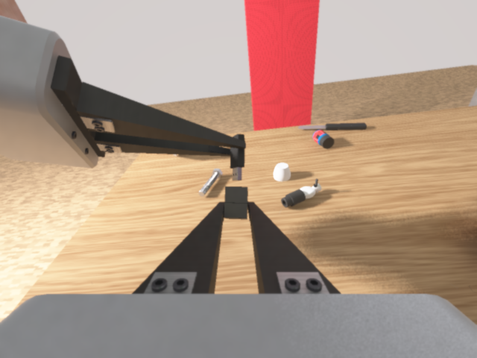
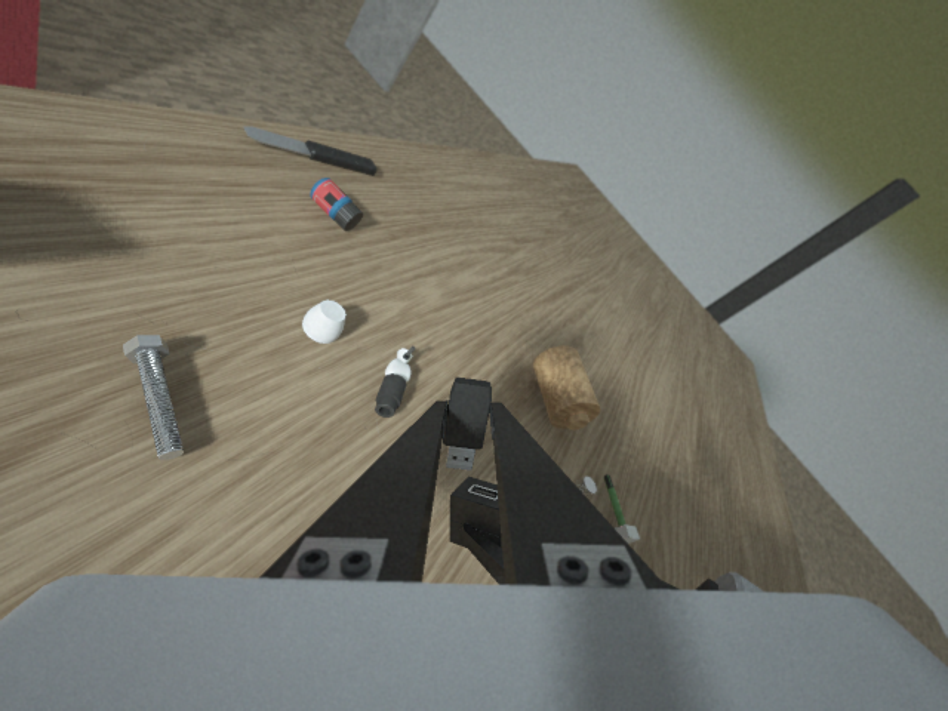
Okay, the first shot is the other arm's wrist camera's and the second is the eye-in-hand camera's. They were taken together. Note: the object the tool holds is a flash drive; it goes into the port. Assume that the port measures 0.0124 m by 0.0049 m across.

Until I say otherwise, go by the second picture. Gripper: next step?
Swing the flash drive's rear end 7° left and 4° farther from the camera, pivoting on its tip. Turn it 28° clockwise, as seen from its rear end. Shift the flash drive 12.0 mm right and 4.0 mm closer to the camera. Then push it straight in.

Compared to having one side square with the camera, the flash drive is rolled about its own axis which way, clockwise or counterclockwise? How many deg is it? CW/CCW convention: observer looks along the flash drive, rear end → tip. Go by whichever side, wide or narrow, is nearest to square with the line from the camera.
counterclockwise, 5°
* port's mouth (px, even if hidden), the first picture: (237, 189)
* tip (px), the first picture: (236, 180)
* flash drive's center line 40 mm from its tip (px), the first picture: (237, 137)
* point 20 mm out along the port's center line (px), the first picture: (238, 166)
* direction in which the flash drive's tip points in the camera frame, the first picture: [-0.02, 1.00, -0.06]
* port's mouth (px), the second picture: (484, 492)
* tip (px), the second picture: (458, 466)
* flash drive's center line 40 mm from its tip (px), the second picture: (472, 385)
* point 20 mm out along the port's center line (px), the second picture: (486, 451)
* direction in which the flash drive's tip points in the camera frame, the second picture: [-0.16, 0.93, 0.32]
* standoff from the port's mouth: 10.1 mm
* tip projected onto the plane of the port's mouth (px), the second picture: (458, 486)
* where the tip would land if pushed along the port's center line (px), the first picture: (236, 191)

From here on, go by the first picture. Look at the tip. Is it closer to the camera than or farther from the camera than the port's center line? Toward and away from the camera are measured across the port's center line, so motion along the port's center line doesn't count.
farther

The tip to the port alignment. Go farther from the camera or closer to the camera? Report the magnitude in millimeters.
closer, 12.7 mm
